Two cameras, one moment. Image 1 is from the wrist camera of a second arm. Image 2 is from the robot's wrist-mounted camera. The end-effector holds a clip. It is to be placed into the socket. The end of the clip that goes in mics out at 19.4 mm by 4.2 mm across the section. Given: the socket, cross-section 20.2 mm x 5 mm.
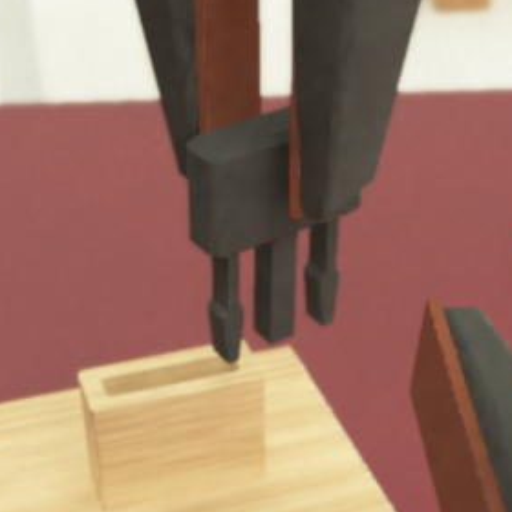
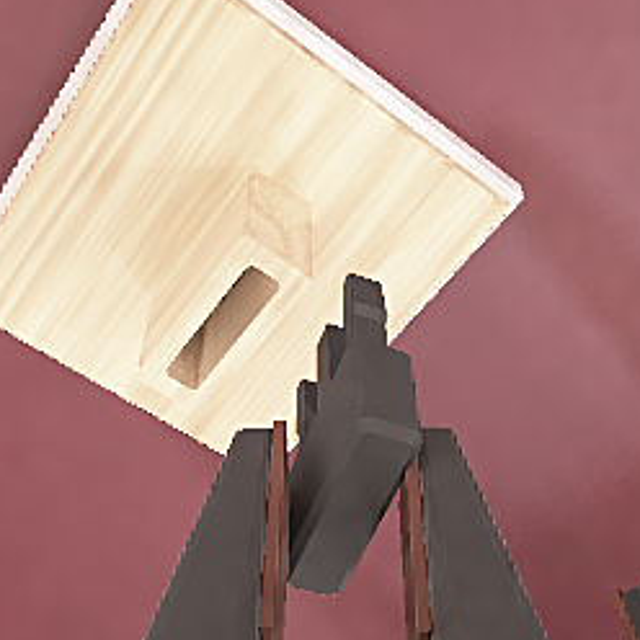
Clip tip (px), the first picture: (273, 335)
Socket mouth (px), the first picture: (170, 374)
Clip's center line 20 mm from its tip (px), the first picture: (276, 207)
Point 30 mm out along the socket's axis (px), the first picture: (158, 189)
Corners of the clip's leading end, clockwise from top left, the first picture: (211, 349), (315, 308), (334, 322), (228, 364)
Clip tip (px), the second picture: (337, 338)
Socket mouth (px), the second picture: (221, 330)
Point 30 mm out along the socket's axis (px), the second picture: (200, 479)
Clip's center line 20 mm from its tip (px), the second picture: (343, 443)
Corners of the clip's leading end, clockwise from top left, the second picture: (348, 271), (382, 282), (328, 399), (296, 390)
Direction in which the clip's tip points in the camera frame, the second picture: [-0.03, -0.68, 0.73]
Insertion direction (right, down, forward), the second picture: [0.00, -0.67, 0.74]
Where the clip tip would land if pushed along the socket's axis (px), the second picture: (337, 296)
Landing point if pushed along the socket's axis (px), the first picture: (273, 391)
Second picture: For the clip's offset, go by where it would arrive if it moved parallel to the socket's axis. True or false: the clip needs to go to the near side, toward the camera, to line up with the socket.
False
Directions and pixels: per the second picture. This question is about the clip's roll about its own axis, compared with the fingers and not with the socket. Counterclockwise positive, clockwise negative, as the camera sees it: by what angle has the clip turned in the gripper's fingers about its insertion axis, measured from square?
-21.6°
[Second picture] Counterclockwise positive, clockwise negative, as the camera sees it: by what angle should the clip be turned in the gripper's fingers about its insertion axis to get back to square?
21.6°
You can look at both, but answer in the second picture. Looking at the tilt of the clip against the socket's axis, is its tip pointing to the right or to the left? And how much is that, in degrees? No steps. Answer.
1.9° left
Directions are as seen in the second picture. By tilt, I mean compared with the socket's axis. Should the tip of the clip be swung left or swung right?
It should be swung right.
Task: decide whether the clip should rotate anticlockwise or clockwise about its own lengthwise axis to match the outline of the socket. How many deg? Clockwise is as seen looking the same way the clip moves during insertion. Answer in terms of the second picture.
16.0° clockwise
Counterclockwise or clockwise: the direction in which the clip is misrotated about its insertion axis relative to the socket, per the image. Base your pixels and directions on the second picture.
counterclockwise
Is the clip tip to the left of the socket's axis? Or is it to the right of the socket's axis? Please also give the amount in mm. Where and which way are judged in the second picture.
14.3 mm right
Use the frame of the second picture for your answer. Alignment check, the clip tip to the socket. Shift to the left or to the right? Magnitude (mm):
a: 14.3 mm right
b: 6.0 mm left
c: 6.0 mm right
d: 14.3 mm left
d
